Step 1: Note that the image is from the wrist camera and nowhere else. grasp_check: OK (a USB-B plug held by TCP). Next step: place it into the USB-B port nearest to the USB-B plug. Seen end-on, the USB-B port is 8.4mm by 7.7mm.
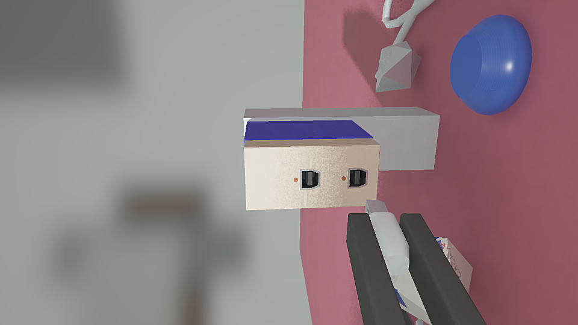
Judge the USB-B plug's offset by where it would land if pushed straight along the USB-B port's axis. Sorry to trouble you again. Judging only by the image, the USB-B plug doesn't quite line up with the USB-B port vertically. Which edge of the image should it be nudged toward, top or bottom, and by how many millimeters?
Top, 4 mm

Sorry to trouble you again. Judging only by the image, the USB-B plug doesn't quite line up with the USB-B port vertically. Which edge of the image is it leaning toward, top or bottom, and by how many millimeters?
Bottom, 4 mm

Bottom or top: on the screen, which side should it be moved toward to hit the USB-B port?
top

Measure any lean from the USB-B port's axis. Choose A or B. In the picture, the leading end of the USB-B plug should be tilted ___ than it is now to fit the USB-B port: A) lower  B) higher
A

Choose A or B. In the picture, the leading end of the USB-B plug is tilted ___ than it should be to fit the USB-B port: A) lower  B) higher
B

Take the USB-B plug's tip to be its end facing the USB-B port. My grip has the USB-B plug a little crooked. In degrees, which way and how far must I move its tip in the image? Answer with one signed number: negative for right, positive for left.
5°

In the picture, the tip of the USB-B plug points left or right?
right
